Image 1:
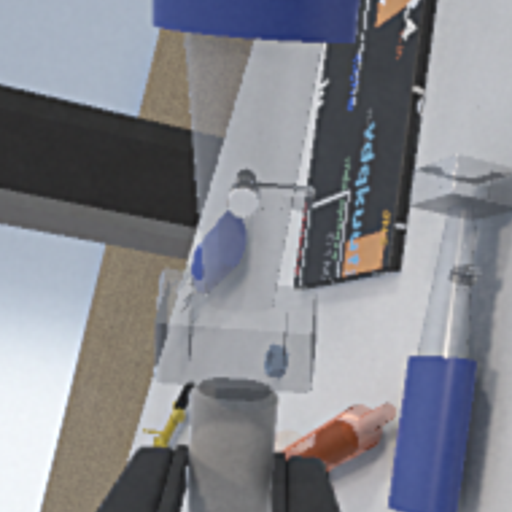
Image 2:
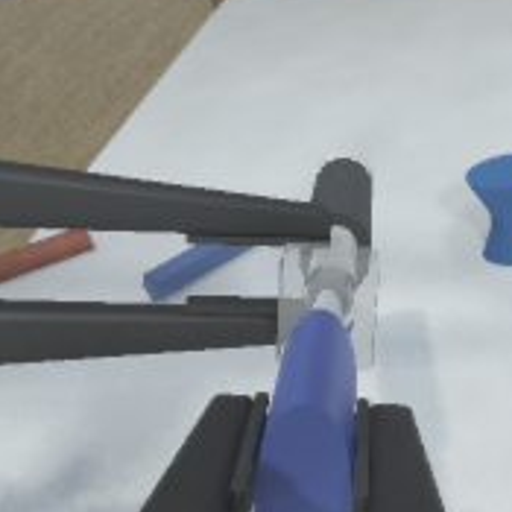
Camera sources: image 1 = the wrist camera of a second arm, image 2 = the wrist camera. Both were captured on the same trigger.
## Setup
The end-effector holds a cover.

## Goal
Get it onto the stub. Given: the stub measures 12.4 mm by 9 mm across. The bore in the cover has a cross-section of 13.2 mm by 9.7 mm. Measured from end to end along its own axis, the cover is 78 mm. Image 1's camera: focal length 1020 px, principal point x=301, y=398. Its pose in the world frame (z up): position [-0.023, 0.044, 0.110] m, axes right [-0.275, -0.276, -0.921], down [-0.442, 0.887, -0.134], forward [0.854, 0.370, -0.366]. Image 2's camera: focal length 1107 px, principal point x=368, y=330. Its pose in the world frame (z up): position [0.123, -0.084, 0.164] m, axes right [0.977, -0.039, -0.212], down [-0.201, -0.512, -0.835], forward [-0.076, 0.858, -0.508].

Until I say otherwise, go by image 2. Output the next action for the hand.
It's lined up and straight, so guide it straight on.
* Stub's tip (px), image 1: x=235, y=388
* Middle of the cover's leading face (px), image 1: x=236, y=362
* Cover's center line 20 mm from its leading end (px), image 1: x=243, y=221
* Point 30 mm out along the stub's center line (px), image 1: x=246, y=176
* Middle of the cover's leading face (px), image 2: x=329, y=299
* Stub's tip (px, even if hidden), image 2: x=329, y=292
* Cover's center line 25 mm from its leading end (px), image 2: x=322, y=345
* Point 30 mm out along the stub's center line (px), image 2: x=322, y=347
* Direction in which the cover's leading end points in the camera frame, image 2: [0.01, -0.33, 0.95]
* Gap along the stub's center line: 4.1 mm
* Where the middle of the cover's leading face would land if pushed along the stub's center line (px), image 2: x=329, y=292
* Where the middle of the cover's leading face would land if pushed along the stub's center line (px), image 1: x=235, y=388
